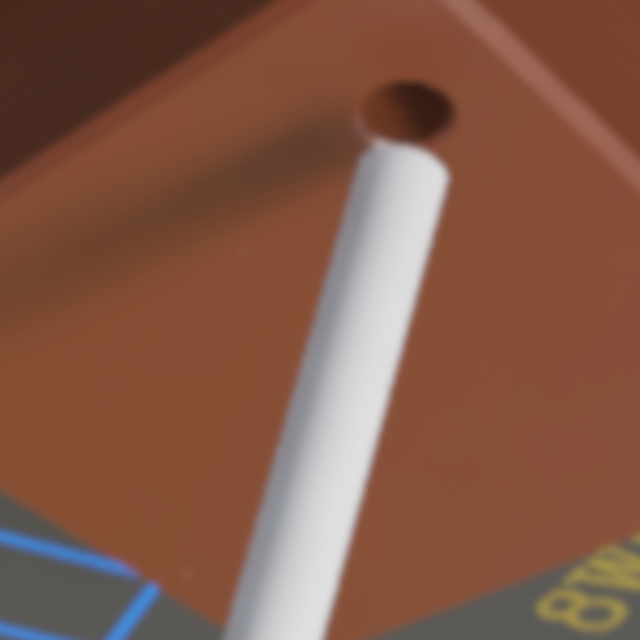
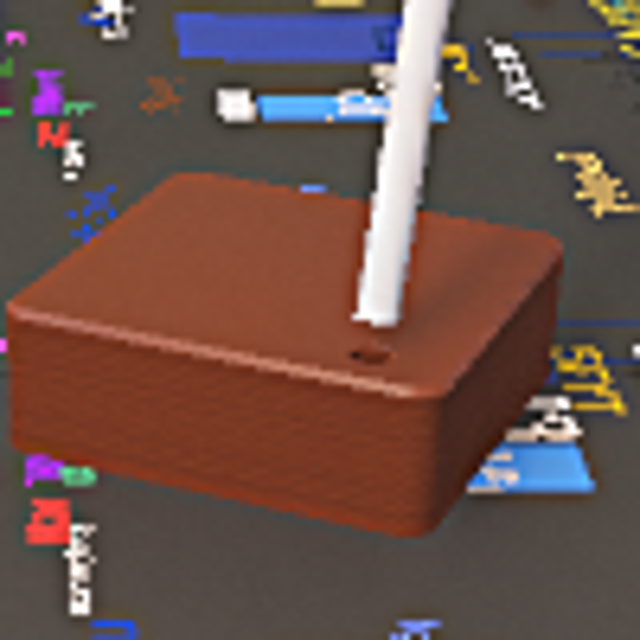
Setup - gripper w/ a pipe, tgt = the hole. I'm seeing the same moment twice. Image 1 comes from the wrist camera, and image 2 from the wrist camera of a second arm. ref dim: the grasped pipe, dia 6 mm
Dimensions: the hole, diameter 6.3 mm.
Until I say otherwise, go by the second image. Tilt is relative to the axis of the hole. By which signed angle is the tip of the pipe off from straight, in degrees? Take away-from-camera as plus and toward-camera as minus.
-13.6°
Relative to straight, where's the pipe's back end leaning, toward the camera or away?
It's leaning away from the camera.
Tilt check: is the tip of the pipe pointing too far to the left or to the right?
left
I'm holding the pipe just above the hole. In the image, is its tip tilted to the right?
No
